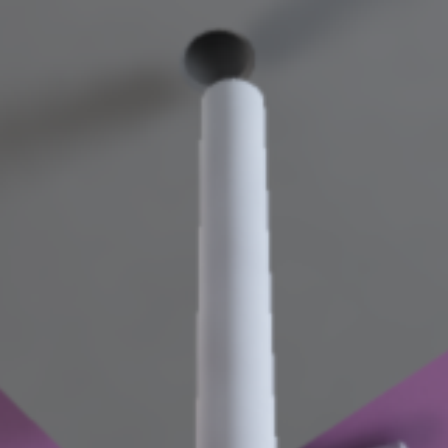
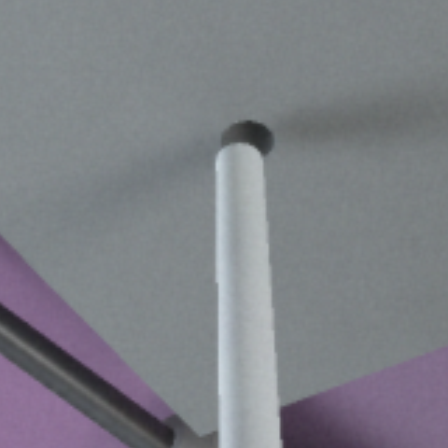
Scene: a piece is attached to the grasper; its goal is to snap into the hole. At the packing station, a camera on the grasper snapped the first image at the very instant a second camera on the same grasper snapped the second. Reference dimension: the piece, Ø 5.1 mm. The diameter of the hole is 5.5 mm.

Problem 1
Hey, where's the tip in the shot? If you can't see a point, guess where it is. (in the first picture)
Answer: [232, 100]
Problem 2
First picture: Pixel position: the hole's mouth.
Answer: [217, 61]
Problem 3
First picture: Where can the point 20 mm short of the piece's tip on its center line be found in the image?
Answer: [234, 282]
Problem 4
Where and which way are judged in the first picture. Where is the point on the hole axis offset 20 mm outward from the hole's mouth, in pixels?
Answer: [248, 214]
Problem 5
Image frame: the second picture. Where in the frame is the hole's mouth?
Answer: [249, 142]
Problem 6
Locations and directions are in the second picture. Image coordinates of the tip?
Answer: [239, 159]
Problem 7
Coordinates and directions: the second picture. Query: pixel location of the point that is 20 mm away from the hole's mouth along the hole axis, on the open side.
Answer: [232, 280]
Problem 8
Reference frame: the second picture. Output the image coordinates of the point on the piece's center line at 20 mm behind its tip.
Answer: [244, 293]
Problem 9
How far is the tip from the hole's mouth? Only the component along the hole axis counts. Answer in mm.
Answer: 4.0 mm
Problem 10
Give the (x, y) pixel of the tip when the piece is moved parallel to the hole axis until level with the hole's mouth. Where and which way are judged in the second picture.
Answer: [242, 134]
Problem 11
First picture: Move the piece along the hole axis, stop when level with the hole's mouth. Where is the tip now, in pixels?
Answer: [226, 72]
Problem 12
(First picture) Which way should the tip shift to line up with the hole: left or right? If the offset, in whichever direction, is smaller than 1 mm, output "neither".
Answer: neither
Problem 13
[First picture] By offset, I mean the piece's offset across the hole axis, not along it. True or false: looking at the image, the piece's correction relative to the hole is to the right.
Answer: False
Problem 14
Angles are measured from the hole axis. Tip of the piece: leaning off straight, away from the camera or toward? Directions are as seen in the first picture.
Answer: Toward
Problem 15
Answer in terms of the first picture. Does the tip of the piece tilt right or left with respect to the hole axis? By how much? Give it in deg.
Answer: 7° right
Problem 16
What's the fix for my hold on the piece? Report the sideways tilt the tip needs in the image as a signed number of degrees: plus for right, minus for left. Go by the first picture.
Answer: -7°
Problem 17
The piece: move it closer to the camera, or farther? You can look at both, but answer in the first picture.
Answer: Closer
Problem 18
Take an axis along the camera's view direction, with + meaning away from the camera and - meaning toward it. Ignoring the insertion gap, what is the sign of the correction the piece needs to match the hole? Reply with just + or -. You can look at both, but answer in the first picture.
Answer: -
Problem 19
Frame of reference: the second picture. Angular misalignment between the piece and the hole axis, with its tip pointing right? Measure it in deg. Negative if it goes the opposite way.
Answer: -6
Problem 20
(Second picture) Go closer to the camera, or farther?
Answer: Farther.
